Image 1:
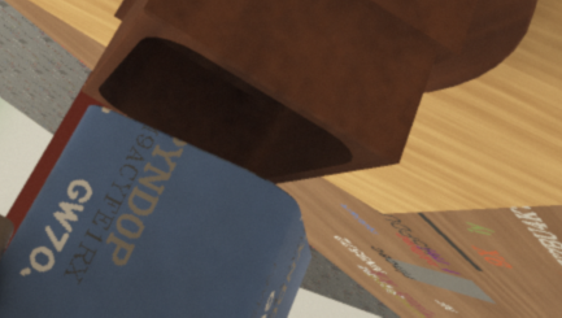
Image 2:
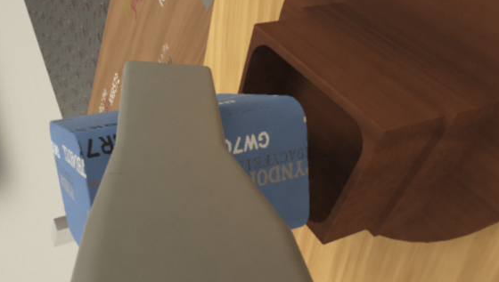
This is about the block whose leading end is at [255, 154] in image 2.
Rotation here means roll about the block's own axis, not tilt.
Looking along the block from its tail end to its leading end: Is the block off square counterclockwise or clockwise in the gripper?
counterclockwise

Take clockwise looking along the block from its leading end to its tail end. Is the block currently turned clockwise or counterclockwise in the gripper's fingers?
clockwise

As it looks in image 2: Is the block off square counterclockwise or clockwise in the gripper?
counterclockwise

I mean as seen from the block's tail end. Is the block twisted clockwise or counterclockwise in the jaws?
counterclockwise
